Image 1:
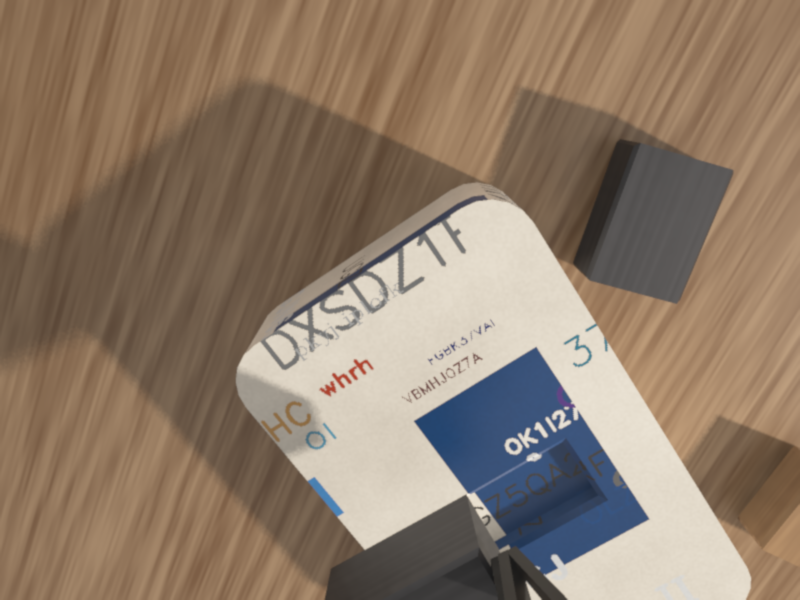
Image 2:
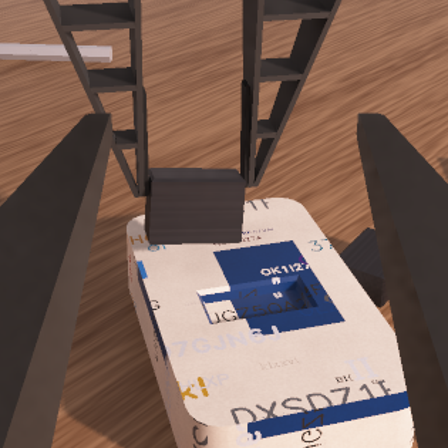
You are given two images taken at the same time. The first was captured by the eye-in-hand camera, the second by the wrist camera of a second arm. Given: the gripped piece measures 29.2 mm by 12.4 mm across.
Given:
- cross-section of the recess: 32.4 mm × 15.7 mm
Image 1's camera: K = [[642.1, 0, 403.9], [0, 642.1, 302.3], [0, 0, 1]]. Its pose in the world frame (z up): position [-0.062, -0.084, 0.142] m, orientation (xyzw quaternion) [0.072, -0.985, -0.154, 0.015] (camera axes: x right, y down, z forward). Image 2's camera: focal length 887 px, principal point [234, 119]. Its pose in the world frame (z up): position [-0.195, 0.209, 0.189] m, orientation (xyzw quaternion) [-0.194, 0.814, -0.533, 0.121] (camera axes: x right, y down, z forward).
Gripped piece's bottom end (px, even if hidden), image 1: [414, 556]
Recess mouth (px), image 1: [516, 509]
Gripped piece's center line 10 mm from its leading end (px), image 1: [415, 586]
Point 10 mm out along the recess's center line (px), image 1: [524, 540]
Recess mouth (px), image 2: [256, 298]
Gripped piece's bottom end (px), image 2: [192, 237]
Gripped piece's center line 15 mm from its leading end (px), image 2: [194, 192]
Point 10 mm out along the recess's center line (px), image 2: [257, 271]
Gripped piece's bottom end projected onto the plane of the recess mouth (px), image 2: [192, 282]
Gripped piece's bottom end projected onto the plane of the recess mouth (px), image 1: [412, 502]
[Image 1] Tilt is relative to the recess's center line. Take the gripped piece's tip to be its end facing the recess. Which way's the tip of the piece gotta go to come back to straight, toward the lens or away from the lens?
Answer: Toward
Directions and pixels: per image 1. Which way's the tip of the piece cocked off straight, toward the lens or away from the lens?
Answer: Away
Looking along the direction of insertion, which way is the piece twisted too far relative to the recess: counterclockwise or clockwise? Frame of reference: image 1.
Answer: clockwise
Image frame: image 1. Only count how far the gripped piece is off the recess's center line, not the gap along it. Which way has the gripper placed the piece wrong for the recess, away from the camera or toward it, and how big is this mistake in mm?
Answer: Toward the camera, 5.4 mm.
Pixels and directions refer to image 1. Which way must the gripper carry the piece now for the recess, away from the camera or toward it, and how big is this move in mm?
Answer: Away from the camera, 5.4 mm.
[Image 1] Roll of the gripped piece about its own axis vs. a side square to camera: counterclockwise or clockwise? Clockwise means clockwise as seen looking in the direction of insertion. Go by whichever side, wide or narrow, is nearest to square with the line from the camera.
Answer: Counterclockwise
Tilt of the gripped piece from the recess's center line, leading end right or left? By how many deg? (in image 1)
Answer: 2 degrees left
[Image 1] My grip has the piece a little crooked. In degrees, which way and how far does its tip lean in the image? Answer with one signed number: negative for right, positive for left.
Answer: 2°
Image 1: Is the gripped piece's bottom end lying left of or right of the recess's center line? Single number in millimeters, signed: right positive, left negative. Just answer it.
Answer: -21.6
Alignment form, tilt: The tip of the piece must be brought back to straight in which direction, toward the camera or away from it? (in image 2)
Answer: The tip must be brought back 10° away from the camera.
